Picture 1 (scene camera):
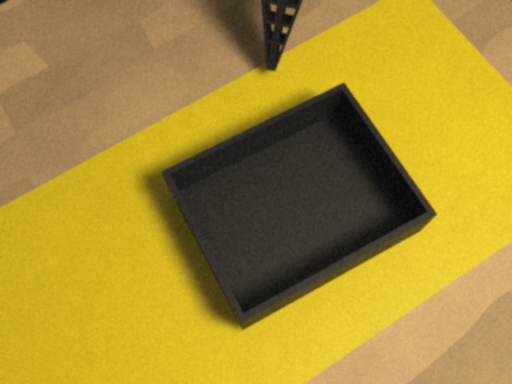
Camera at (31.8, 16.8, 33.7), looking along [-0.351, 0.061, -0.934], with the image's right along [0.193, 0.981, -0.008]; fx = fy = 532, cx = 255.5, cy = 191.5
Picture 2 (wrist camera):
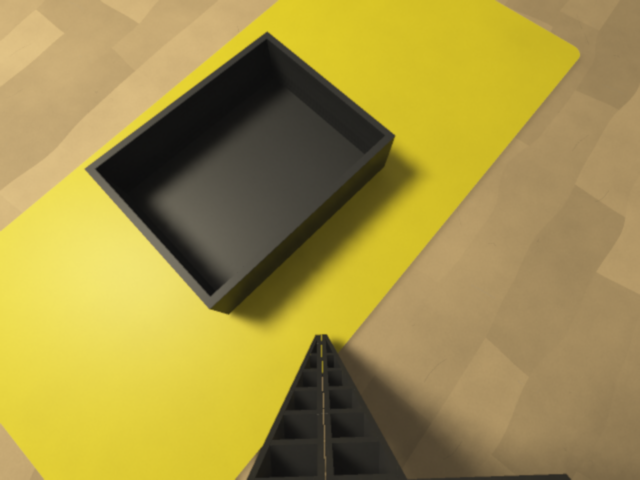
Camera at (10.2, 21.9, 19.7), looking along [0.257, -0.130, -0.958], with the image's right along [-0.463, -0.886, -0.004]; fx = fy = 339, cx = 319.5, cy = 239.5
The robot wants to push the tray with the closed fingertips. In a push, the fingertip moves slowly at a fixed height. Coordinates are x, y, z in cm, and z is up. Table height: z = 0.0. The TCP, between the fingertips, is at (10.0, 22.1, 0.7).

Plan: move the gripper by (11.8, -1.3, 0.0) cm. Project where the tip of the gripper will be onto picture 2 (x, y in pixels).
(252, 162)

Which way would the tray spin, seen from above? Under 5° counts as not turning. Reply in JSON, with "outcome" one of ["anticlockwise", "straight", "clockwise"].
{"outcome": "straight"}
